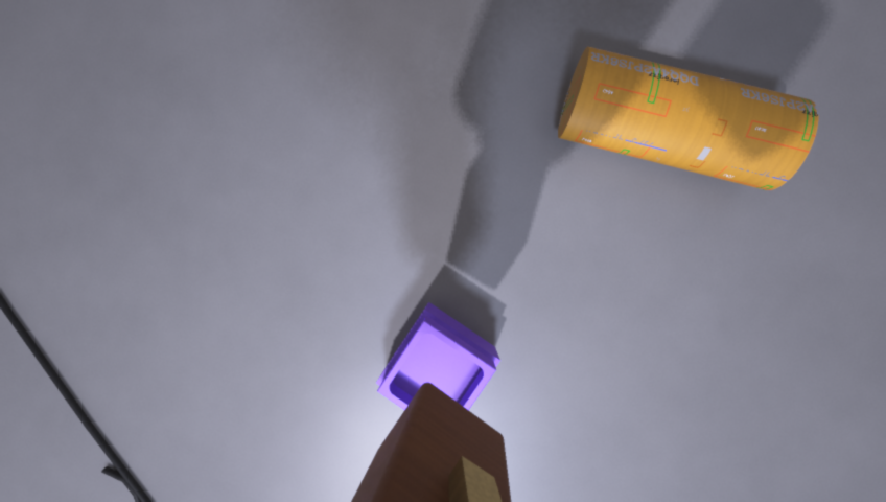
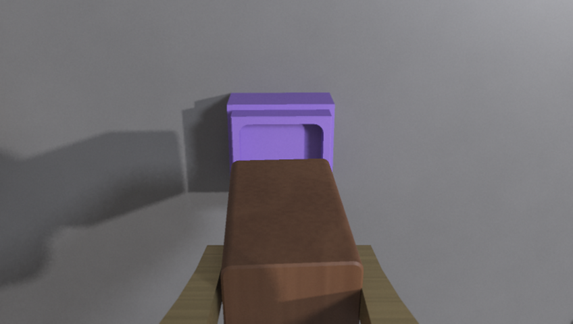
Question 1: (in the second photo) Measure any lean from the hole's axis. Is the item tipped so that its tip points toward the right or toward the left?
Its tip points toward the left.
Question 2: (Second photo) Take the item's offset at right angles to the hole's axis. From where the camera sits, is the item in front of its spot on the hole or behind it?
in front
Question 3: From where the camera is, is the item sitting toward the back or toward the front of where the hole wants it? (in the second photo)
front
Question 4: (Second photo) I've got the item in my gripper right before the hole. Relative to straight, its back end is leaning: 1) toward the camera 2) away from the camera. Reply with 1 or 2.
2
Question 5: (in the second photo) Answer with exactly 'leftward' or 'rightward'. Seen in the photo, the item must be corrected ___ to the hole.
rightward
